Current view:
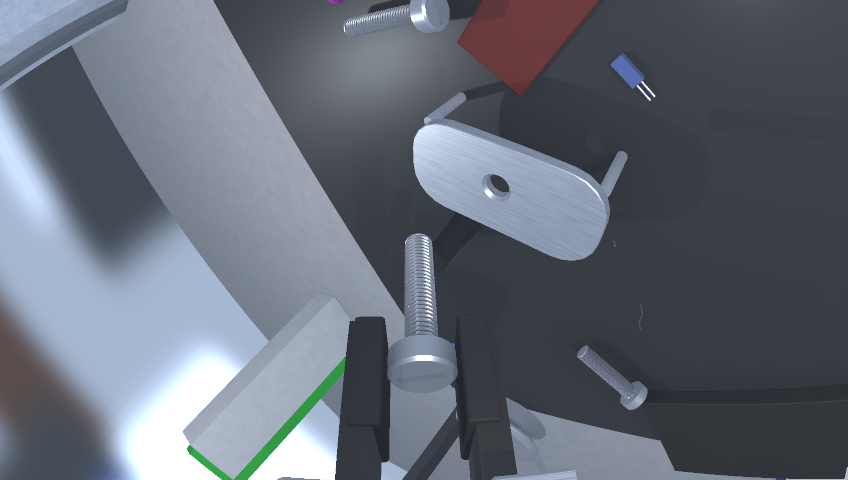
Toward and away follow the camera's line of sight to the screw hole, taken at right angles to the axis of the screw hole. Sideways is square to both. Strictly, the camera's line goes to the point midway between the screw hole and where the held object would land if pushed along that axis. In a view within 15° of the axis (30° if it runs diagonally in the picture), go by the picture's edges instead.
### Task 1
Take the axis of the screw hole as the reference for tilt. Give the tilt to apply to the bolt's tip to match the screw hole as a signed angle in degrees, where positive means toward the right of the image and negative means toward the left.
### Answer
+28.1°
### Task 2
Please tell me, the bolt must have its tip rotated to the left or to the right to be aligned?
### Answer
To the right.
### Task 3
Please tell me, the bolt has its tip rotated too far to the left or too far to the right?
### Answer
Too far to the left.
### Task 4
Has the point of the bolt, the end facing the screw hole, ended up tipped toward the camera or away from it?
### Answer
Away from it
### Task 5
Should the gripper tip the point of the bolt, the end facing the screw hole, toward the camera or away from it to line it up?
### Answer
Toward the camera
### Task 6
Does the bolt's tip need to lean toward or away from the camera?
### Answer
It needs to lean toward the camera.
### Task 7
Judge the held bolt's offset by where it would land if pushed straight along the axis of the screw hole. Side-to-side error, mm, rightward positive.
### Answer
-7.9 mm
